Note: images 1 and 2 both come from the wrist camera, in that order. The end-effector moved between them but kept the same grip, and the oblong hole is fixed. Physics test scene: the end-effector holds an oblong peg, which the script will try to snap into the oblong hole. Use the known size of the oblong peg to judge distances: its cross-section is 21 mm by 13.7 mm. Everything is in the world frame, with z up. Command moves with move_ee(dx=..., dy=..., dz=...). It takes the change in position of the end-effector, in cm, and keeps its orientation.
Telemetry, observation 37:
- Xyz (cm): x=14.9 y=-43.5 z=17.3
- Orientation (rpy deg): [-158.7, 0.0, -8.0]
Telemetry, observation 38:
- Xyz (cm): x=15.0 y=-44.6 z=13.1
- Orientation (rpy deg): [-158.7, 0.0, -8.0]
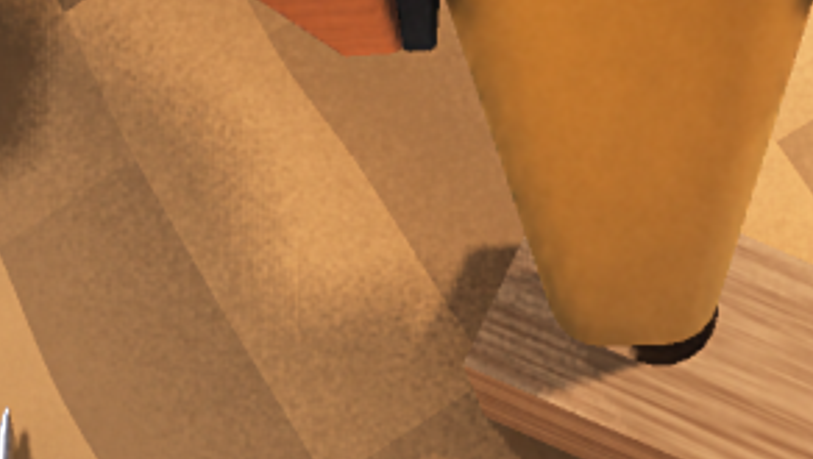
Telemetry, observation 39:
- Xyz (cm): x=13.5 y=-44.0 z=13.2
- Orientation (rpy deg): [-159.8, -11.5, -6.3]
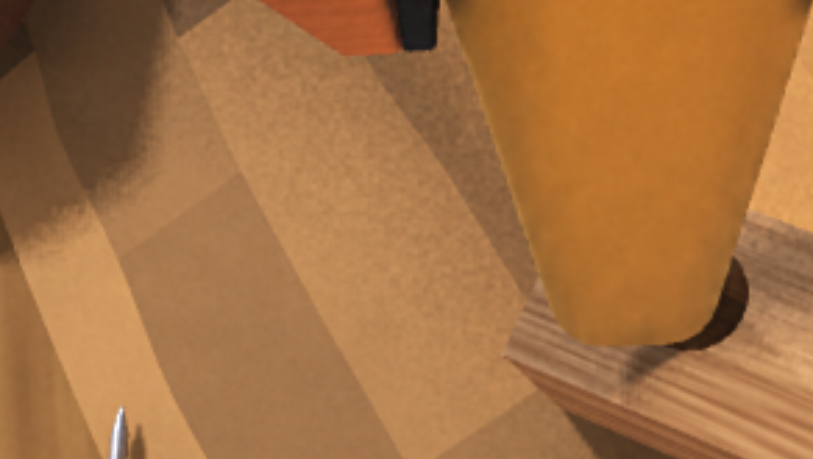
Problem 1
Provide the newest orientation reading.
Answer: [-159.8, -11.5, -6.3]
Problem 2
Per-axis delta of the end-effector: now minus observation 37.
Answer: x=-1.4 y=-0.5 z=-4.1
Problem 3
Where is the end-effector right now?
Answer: x=13.5 y=-44.0 z=13.2
